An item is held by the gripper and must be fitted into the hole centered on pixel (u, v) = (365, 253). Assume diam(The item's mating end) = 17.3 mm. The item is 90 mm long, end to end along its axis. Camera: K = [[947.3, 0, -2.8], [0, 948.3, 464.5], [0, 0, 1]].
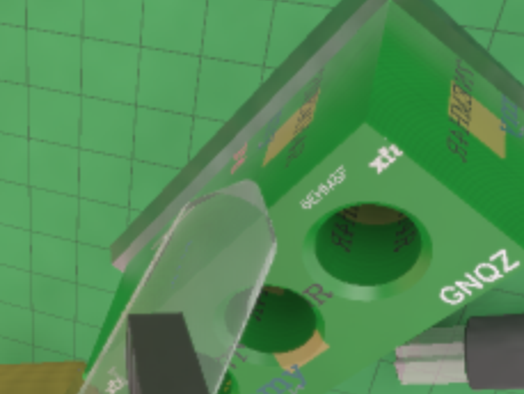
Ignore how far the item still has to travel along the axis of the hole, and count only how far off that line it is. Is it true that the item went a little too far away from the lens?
No

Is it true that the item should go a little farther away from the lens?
Yes

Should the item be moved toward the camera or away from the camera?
away from the camera

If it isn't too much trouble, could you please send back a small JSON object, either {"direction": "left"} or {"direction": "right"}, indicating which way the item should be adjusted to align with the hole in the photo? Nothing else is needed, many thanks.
{"direction": "right"}

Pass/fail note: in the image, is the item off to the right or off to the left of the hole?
Off to the left

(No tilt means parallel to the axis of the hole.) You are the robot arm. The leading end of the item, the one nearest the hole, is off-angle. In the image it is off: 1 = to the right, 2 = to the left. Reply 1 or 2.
1

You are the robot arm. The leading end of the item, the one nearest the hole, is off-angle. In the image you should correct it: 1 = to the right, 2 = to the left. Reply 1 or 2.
2

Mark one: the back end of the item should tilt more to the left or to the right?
right

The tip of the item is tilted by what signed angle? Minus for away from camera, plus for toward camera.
-3.5°

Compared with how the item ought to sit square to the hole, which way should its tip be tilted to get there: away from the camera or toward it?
Toward it

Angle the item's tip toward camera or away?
toward
